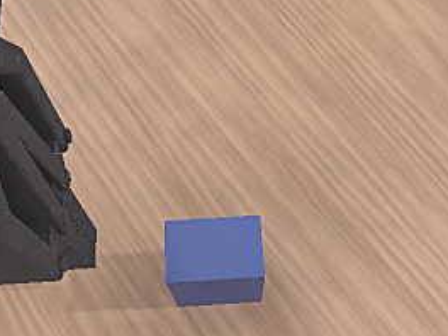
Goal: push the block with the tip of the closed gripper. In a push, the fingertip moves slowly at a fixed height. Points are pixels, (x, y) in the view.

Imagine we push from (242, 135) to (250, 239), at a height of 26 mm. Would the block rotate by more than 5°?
Yes

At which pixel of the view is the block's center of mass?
(216, 264)

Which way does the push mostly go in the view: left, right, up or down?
down
